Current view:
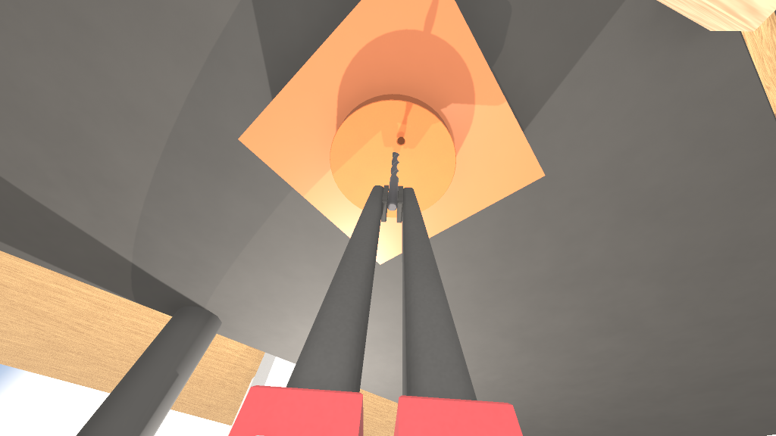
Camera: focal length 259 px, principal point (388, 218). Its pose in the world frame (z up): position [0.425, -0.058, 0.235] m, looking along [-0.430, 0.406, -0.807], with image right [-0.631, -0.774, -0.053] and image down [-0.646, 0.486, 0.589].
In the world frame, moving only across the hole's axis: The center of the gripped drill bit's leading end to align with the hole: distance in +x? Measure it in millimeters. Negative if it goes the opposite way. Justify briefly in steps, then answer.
Move right ≈ 2.7 mm, along [-0.65, -0.76, 0.00]
Move away from the camera ≈ -6.6 mm, along [-0.76, 0.65, 0.00]
x: 2.7 × -0.65 + -6.6 × -0.76 = 3.3 mm
Answer: 3.3

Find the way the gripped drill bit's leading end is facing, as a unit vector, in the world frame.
[0.00, 0.00, -1.00]

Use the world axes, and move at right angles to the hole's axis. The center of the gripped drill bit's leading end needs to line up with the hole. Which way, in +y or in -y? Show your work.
Move right ≈ 2.7 mm, along [-0.65, -0.76, 0.00]
Move away from the camera ≈ -6.6 mm, along [-0.76, 0.65, 0.00]
y: 2.7 × -0.76 + -6.6 × 0.65 = -6.3 mm
Answer: -y

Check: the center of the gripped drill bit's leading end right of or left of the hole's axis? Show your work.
Leading end at (396, 153), hole at (401, 141)
Gap along the axis ≈ 4.4 mm
Pushed straight in, it lands at (396, 151)
Its miss has a component of 4.3 px left
Scale that way ≈ 1.62 px/mm
Offset = 4.3 / 1.62 = 2.7 mm
Answer: left

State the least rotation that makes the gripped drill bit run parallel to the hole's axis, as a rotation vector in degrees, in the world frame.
[0, 0, 0]

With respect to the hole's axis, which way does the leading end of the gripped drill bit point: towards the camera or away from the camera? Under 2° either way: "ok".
ok

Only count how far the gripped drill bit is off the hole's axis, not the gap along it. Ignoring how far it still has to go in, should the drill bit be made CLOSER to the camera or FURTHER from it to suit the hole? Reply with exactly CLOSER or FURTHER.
CLOSER

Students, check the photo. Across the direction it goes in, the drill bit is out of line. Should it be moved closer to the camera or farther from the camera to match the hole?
Closer

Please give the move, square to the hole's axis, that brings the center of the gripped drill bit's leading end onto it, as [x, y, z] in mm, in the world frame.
[3.2, -6.3, 0.0]

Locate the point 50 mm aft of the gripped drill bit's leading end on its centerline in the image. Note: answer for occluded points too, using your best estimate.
(392, 196)

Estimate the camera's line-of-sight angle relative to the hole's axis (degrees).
20°

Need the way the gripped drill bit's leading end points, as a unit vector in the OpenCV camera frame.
[0.05, -0.59, 0.81]
